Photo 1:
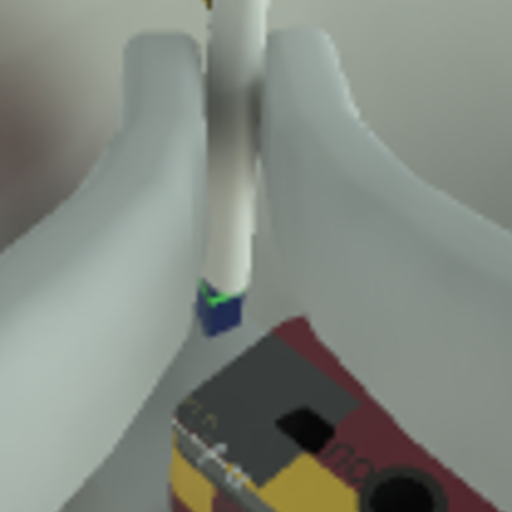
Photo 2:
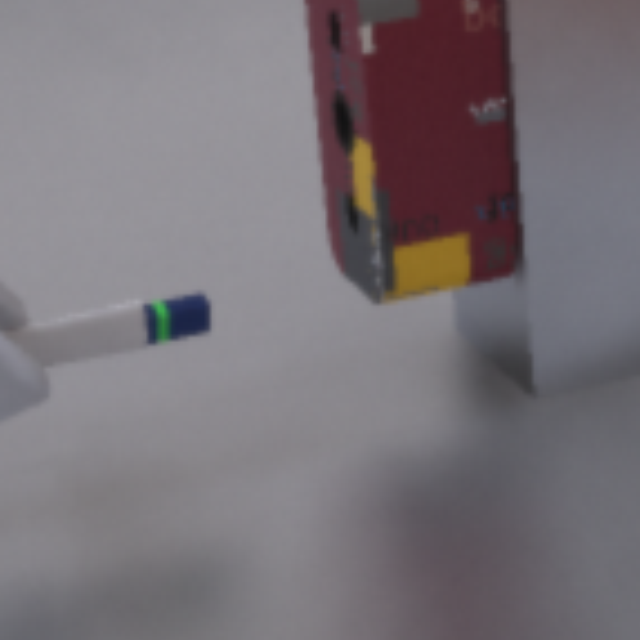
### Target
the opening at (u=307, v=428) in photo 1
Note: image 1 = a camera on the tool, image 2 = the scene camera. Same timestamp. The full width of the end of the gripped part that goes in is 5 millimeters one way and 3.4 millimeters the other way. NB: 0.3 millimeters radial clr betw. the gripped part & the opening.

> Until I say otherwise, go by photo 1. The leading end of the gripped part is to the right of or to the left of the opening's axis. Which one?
Left
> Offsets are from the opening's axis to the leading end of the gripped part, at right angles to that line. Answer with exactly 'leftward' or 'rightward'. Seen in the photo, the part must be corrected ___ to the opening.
rightward
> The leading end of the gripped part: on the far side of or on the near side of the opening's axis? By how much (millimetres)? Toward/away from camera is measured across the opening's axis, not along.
Near side, 2 mm
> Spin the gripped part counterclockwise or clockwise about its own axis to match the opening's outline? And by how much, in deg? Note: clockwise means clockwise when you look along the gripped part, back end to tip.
Unclear from this view: probably between 7° counterclockwise and 35° counterclockwise. A closer look or another angle would help.
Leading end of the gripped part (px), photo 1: (216, 312)
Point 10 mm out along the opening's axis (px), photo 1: (316, 380)
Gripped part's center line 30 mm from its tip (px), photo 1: (232, 88)
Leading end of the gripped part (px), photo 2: (206, 310)
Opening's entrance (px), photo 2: (352, 212)
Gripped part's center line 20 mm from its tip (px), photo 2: (52, 343)
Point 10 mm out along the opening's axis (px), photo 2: (280, 227)
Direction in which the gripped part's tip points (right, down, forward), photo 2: [0.94, -0.19, 0.28]
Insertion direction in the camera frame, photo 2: [0.94, -0.19, 0.28]
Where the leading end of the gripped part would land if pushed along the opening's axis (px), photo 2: (375, 275)
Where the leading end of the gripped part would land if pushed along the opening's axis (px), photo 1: (206, 433)
